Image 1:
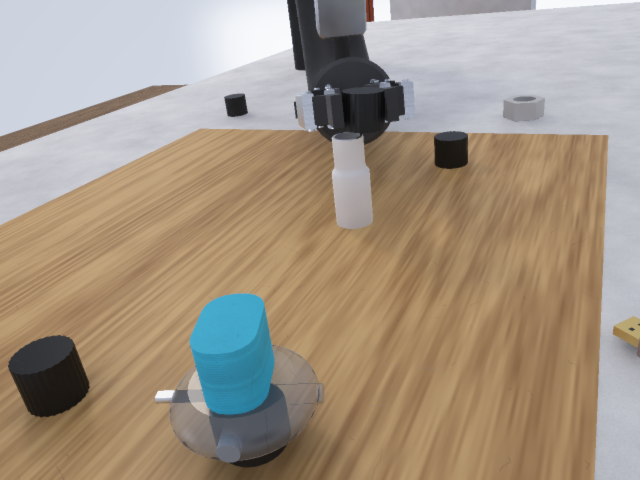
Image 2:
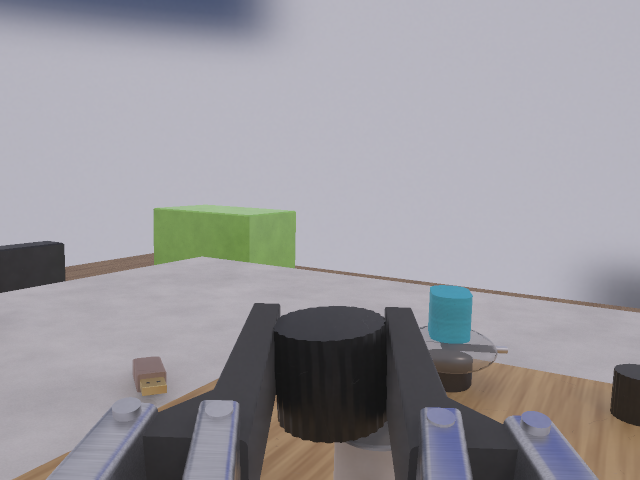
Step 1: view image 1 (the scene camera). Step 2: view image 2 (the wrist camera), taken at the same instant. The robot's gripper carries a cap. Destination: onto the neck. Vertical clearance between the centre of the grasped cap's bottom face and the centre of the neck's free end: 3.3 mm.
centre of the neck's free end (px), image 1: (347, 135)
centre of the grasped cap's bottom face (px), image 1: (363, 128)
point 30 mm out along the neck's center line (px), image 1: (342, 85)
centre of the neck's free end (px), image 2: (376, 429)
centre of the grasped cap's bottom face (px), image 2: (333, 414)
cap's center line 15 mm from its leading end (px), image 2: (330, 353)
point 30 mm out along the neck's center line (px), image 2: (381, 303)
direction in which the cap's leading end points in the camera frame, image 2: [0.05, 0.99, 0.17]
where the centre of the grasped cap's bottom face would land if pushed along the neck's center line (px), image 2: (332, 428)
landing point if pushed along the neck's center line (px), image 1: (363, 133)

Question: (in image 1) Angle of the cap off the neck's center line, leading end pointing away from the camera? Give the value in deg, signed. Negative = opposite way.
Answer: -3

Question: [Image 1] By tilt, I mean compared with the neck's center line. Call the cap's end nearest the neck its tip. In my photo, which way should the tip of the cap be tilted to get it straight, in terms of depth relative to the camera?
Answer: Away from the camera

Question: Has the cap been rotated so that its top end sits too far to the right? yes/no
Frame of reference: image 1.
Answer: yes

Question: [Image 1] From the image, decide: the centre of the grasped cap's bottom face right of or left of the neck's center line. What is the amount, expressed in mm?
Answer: 10.1 mm right

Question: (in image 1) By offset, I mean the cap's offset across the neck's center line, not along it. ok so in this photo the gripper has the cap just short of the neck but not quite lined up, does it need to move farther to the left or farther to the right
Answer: farther to the left

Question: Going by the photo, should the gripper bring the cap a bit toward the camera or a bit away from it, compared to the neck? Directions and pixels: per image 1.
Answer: A bit toward the camera, 1.0 mm.

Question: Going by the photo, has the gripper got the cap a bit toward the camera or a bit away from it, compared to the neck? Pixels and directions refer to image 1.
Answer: A bit away from the camera, 1.0 mm.

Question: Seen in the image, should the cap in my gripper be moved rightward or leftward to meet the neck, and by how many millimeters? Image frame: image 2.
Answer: Rightward, 10.2 mm

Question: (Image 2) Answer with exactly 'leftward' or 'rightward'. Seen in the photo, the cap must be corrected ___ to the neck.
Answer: rightward

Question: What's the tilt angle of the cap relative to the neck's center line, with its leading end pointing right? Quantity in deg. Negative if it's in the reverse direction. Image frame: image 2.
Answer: 4
